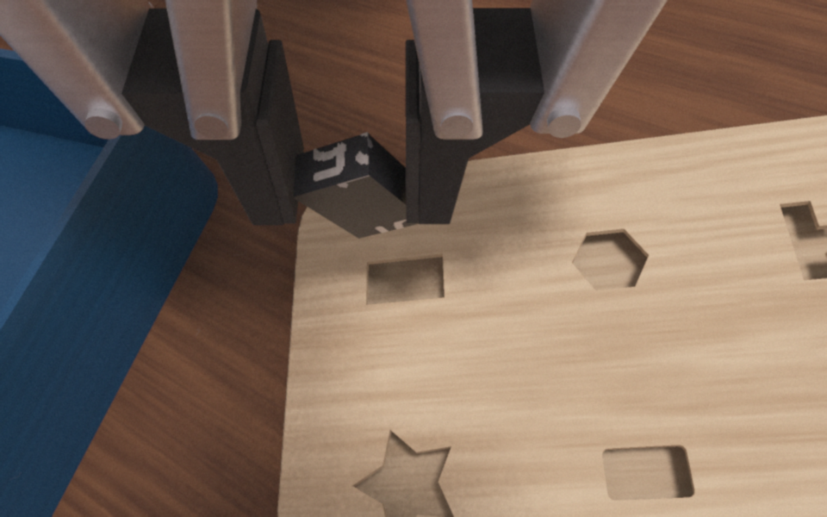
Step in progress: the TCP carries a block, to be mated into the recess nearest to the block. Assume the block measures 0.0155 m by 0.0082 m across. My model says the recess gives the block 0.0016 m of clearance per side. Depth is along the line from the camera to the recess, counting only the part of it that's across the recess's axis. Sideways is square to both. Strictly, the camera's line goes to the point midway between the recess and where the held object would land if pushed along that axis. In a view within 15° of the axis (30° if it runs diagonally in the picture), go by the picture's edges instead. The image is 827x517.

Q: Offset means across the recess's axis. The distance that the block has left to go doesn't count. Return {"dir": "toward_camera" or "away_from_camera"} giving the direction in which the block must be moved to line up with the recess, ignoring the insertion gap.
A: {"dir": "toward_camera"}

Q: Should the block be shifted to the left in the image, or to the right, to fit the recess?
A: It should be shifted to the left.

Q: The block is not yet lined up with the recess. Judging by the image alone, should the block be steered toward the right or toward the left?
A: Toward the left

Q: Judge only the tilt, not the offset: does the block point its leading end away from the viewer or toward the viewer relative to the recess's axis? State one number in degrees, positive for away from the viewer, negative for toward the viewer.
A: 1
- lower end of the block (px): [391, 211]
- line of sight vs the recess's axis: 27°
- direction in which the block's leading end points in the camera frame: [0.44, 0.29, 0.85]
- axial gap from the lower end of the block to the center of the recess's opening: 26 mm
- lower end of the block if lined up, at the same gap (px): [378, 226]
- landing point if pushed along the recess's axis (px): [414, 265]
